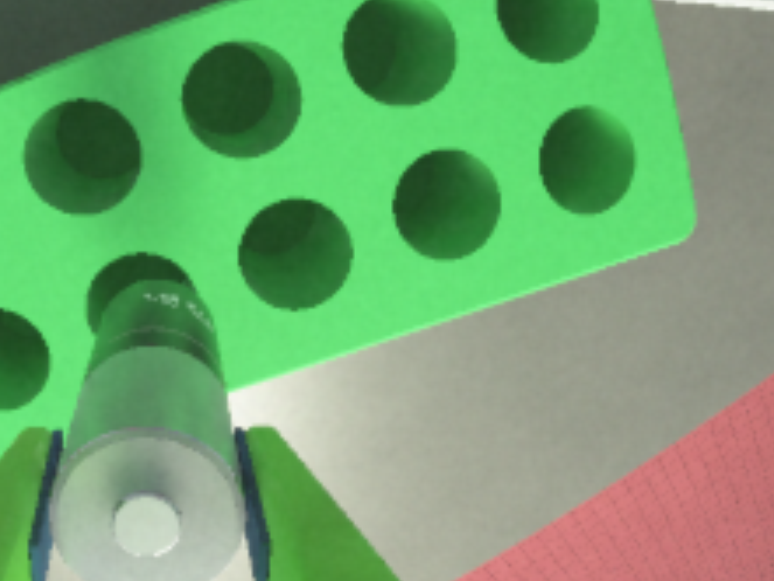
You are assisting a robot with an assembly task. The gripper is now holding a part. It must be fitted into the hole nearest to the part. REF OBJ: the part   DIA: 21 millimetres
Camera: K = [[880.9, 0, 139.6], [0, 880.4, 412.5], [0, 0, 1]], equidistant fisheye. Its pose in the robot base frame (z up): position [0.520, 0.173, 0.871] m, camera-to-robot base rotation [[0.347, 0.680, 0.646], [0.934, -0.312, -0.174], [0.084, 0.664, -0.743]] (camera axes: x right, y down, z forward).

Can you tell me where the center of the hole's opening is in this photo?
(142, 308)
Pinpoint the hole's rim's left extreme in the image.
(85, 303)
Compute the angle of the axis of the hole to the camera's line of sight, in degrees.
17
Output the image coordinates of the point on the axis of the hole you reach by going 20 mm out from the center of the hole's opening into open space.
(138, 342)
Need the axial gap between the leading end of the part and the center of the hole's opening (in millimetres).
10.0
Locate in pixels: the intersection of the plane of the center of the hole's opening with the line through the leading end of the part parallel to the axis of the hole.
(158, 319)
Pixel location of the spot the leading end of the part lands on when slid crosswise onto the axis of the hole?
(140, 324)
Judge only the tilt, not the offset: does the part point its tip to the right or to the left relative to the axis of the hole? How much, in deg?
0°
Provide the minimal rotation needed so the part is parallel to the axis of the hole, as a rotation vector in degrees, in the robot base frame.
[1, 2, 0]
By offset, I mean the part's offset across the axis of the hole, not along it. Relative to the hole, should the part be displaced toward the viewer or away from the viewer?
Toward the viewer
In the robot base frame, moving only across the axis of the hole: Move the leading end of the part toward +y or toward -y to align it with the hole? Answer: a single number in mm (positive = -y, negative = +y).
2.1
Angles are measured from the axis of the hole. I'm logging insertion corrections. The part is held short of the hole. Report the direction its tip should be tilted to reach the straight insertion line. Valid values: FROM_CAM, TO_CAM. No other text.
TO_CAM
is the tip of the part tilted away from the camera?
yes
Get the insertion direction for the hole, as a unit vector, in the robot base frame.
[0.34, 0.00, -0.94]
